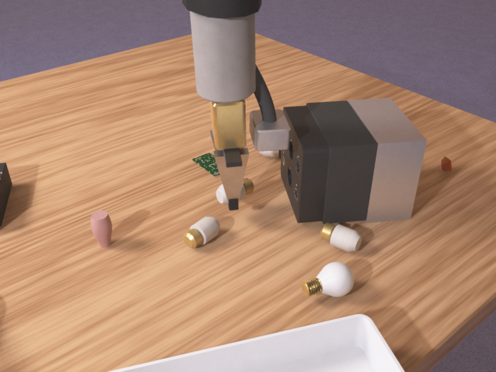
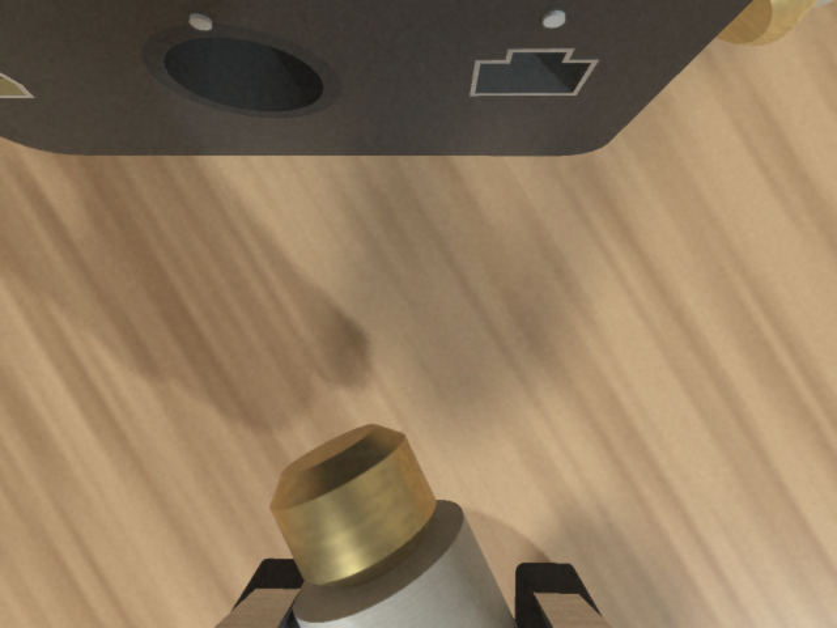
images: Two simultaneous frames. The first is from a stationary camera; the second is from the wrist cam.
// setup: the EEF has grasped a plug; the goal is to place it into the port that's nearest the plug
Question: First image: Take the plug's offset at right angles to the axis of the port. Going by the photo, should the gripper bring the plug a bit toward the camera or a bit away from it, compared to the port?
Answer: A bit away from the camera, 9.4 mm.

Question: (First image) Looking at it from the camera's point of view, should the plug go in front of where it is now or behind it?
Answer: behind

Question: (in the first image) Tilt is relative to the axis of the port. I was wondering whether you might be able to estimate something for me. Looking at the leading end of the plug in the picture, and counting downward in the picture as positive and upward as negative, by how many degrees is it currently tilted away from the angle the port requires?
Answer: -14°

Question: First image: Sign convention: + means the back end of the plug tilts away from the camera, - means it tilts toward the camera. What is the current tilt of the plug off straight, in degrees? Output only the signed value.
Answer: -22

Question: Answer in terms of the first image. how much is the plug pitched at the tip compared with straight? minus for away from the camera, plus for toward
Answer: -22°

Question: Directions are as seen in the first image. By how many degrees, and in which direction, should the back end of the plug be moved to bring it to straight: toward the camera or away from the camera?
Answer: 22°, away from the camera

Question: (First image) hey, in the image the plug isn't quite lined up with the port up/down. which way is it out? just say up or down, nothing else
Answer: down

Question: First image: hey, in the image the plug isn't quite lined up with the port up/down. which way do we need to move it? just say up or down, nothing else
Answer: up

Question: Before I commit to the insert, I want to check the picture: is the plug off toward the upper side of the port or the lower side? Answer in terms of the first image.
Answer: It's off toward the lower side in the picture.
